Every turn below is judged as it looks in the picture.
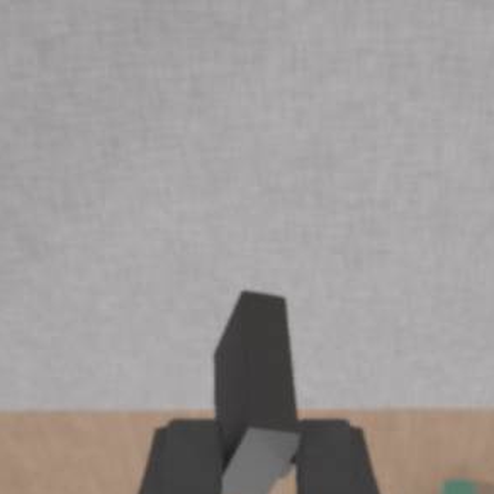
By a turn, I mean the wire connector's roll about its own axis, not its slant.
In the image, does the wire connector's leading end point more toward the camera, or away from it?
away
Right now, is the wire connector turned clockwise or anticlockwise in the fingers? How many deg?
clockwise, 17 degrees
